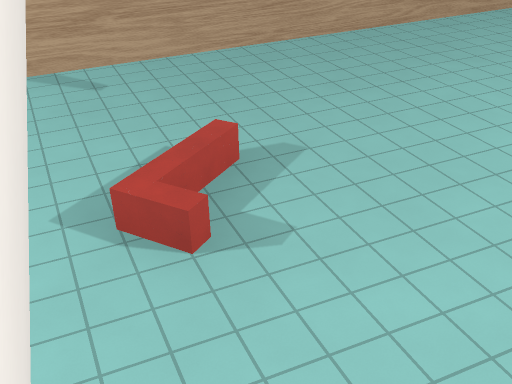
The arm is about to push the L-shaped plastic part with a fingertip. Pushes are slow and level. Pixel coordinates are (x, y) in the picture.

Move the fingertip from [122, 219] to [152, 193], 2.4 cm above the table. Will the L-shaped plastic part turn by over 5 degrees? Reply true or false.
false
